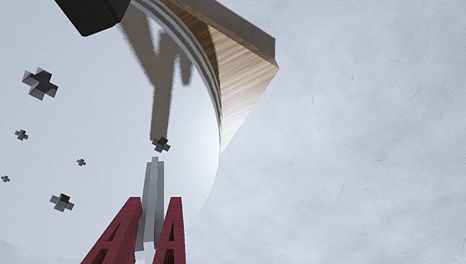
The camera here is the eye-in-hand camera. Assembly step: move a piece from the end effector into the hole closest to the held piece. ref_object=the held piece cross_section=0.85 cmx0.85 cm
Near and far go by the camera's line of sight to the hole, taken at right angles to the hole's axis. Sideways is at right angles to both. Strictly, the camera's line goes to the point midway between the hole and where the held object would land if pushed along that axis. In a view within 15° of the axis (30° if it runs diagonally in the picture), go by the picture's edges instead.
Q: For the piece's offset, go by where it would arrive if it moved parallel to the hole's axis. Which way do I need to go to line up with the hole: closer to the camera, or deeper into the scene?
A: Closer to the camera.
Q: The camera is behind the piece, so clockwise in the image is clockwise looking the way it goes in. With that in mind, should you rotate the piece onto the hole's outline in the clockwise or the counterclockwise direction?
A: Rotate it in the clockwise direction.
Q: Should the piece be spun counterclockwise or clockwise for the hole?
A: Clockwise
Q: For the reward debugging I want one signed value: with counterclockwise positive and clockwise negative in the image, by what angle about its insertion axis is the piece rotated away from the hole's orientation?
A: 31°
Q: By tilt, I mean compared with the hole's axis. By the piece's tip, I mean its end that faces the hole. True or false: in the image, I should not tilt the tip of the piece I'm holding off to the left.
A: True
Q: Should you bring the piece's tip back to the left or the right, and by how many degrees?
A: The right, 6°
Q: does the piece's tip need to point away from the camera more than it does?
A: no
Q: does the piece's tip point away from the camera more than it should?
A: yes
